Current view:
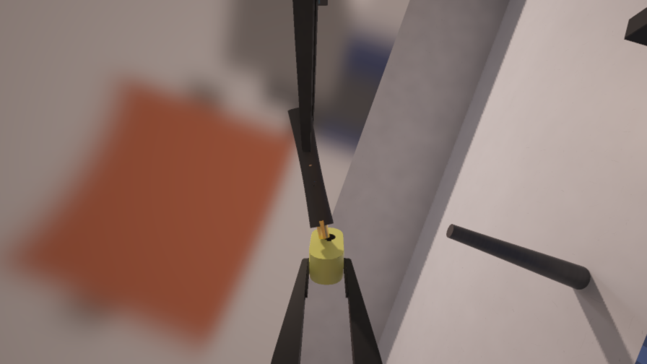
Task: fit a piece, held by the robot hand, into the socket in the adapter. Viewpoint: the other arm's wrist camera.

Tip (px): (324, 237)
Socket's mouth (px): (329, 236)
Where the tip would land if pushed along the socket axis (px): (324, 240)
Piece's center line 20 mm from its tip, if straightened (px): (324, 205)

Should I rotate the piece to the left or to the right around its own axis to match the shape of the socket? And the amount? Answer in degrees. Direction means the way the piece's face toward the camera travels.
Unclear from this view: somewhere between 30 degrees left and 7 degrees right. A closer look or another angle would help.

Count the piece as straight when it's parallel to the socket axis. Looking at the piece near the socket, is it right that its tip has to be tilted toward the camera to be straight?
No

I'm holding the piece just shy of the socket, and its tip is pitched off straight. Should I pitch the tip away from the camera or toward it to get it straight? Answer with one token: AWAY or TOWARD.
AWAY
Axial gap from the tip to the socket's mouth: 1.4 mm
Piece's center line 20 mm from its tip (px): (317, 203)

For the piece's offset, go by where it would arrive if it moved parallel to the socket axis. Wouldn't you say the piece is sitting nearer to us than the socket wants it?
Yes
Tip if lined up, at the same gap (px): (329, 234)
